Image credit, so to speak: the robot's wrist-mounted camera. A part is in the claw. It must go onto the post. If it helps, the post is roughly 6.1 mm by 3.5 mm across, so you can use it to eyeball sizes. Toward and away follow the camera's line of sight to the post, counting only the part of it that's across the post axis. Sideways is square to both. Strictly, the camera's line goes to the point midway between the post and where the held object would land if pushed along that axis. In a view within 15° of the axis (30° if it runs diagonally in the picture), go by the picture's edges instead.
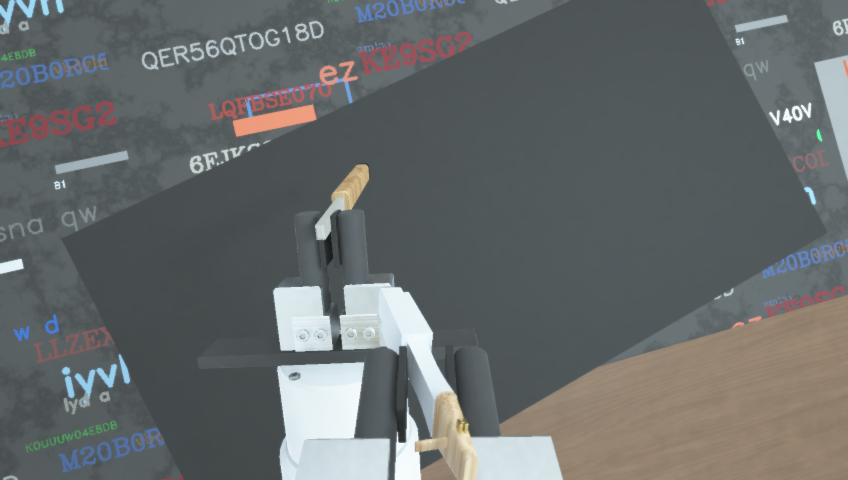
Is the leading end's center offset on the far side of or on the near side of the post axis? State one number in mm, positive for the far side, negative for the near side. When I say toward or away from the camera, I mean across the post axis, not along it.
+14.9

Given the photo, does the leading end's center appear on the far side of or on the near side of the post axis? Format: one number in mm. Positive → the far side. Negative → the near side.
+14.9

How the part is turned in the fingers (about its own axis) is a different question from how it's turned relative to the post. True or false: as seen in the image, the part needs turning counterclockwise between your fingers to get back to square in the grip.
True

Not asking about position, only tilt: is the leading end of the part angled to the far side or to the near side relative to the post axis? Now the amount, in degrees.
Far side, 7°

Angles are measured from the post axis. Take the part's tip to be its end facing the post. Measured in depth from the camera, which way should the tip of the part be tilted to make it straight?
Toward the camera

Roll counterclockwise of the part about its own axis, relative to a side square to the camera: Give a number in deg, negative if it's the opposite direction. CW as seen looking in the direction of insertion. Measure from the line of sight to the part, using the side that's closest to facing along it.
-25

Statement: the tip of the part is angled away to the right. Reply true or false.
false

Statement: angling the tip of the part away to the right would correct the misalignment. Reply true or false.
true

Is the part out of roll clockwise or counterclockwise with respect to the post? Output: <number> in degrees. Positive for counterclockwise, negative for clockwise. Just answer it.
-7

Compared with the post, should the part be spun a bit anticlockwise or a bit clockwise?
anticlockwise

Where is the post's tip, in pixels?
(319, 233)

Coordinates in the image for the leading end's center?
(389, 300)

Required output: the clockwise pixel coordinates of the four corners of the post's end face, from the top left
(314, 226), (323, 226), (324, 239), (316, 240)

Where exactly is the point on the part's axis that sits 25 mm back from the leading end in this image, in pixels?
(403, 330)

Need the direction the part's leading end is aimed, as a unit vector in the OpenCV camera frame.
[-0.27, -0.30, 0.92]

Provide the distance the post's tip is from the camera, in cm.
18.2 cm

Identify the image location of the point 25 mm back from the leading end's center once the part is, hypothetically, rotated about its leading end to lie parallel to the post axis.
(384, 332)

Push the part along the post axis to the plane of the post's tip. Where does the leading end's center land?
(390, 294)
